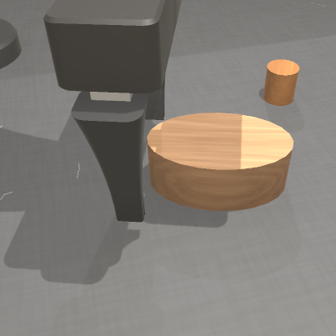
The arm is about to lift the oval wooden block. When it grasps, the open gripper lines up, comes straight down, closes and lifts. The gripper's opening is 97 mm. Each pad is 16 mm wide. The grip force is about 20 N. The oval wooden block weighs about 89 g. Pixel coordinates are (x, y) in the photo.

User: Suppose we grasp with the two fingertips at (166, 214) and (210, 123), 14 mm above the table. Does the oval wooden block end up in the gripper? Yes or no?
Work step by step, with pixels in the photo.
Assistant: Way in: clear.
The fingers overlap it by 21 mm from their tips.
Width at the pads: 58 mm
Once gripped, the pads press on it about 10° from head-on.
Weight: about 89 g
Center of mass: (218, 160), 17 mm horizontally from the middle of where it's gripped
The pads can hold that.
Answer: Yes
